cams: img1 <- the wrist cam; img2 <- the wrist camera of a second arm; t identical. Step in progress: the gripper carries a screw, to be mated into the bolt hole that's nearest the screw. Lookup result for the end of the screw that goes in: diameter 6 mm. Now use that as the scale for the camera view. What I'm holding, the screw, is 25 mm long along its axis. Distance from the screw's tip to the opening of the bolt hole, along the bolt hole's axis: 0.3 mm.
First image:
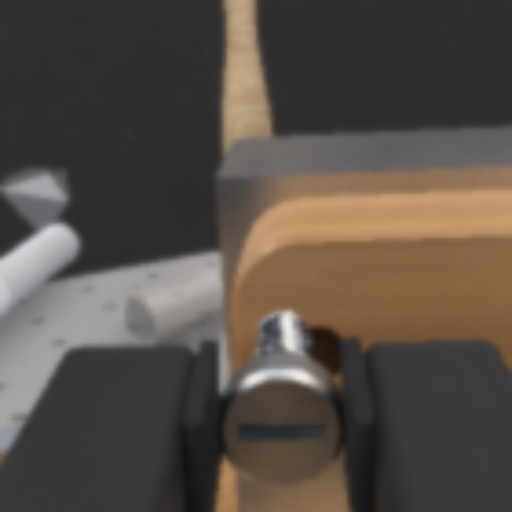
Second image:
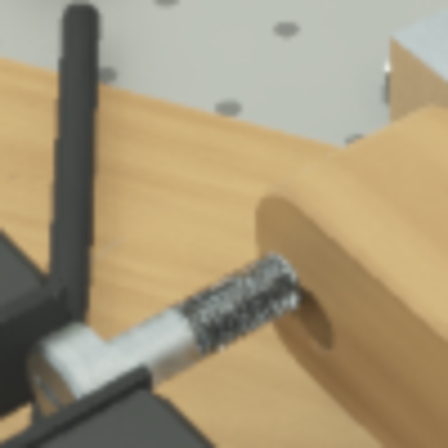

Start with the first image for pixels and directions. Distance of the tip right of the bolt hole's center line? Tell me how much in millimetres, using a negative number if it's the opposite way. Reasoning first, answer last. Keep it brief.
Tip at (283, 336), bolt hole at (318, 355)
Gap along the axis ≈ 0.3 mm
Pushed straight in, it lands at (283, 335)
Its miss has a component of 36.5 px left
Scale that way ≈ 9.02 px/mm
Offset = 36.5 / 9.02 = 4.0 mm
=> -4.0
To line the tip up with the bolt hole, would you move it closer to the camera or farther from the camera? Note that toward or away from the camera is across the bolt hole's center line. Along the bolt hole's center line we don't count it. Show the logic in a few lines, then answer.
The first image: tip at (283, 336), bolt hole at (318, 355)
The second image: tip at (284, 279), bolt hole at (311, 320)
Let g be the gap along the axis, d the offset away from the first image's camera, and s the offset to the right in the first image
s ≈ -4.0 mm
In the first image it looks -2.0 mm out along the axis: 0.36 g + 0.93 d + 0.04 s = -2.0
In the second image it looks 0.4 mm out along the axis: 0.91 g + 0.34 d - 0.22 s = 0.4
Solving: g = 0.2 mm, d = -2.1 mm
=> Farther
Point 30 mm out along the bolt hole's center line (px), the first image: (314, 486)
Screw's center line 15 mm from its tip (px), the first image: (282, 387)
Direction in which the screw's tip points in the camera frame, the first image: [0.00, -0.24, 0.97]
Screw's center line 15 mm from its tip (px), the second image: (153, 351)
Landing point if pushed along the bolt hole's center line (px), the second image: (286, 278)
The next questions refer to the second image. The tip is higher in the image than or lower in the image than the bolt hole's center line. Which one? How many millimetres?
4.5 mm higher
